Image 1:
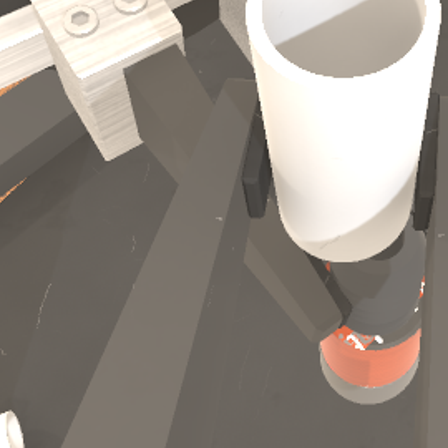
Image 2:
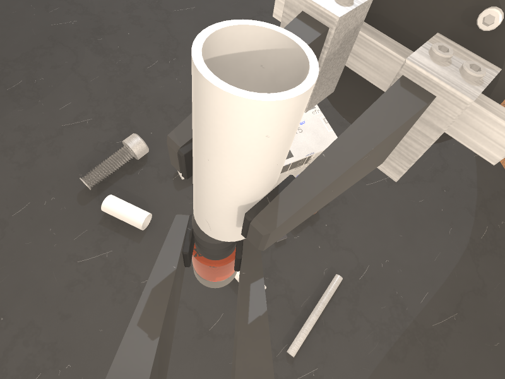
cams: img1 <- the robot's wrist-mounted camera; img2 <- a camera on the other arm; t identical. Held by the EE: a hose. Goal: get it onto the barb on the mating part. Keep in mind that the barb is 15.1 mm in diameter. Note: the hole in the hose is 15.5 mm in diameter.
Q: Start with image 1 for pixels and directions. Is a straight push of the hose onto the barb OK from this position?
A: No. Tilt the hose's back end 4 degrees further from the camera, pivoting on its leading end. Shift the hose 5.1 mm to the right and 0.7 mm nearer to the camera. Then push it straight on.
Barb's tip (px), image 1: (379, 235)
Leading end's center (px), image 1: (345, 197)
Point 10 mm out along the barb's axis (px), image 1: (382, 205)
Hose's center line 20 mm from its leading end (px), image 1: (345, 130)
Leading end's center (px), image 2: (228, 209)
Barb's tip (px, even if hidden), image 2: (216, 213)
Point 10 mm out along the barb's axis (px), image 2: (216, 197)
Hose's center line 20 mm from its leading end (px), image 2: (237, 163)
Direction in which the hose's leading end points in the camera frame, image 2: [-0.15, 0.54, 0.83]
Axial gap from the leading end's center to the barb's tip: 10.7 mm
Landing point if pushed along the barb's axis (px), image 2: (227, 225)
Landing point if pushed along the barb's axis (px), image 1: (345, 230)
